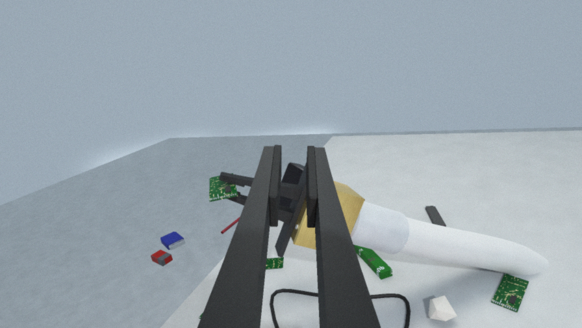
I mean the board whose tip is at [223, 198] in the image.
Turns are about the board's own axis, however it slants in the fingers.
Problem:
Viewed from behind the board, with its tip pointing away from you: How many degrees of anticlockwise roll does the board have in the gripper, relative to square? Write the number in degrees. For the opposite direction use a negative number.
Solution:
-28
